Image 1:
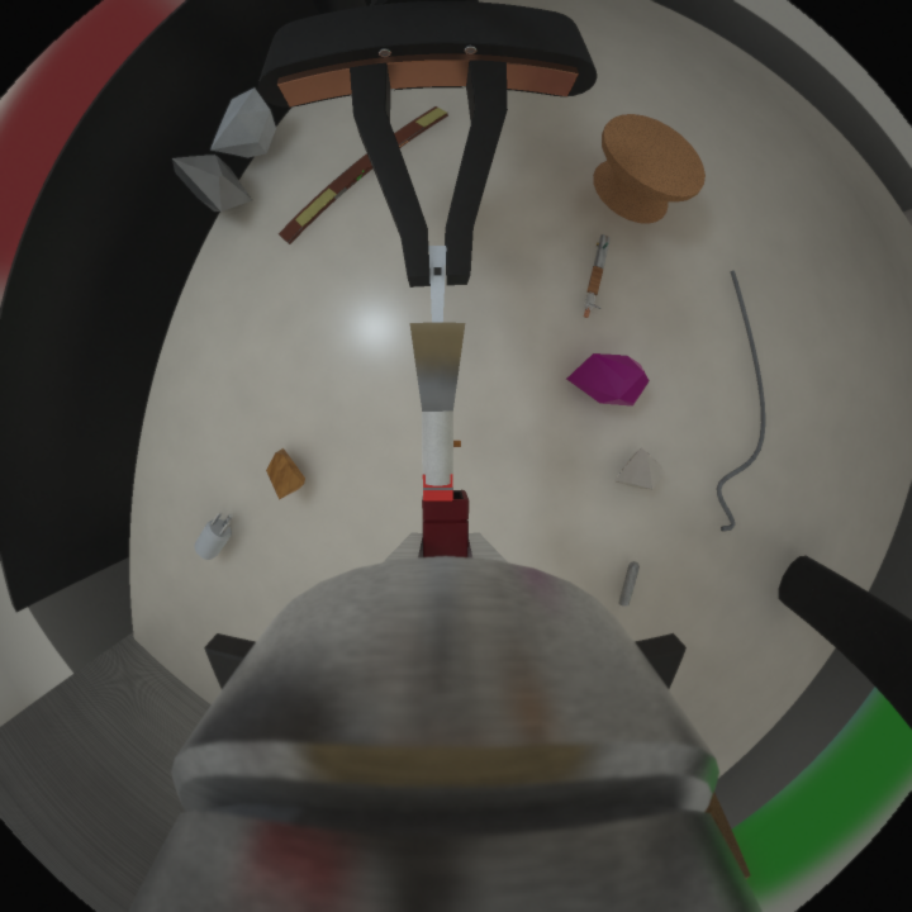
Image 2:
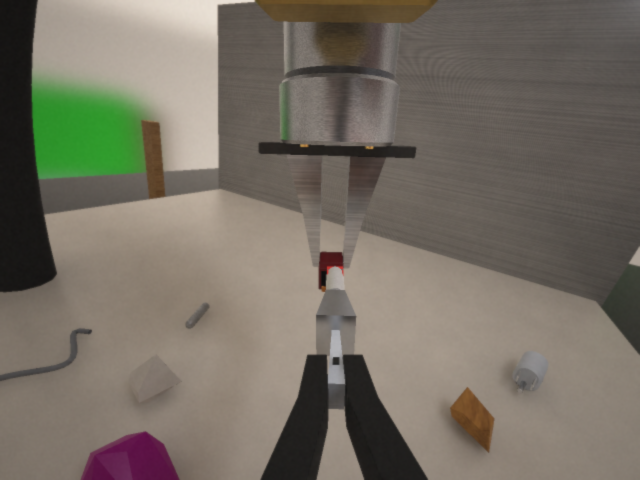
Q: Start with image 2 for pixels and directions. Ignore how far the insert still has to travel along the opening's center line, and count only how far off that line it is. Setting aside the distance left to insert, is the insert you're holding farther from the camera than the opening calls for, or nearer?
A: Nearer

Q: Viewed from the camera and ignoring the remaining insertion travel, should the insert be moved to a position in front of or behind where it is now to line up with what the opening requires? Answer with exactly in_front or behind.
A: behind

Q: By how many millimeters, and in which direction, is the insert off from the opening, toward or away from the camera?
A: 4.8 mm toward the camera

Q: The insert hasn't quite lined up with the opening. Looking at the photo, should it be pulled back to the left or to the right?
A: It should be pulled back to the left.
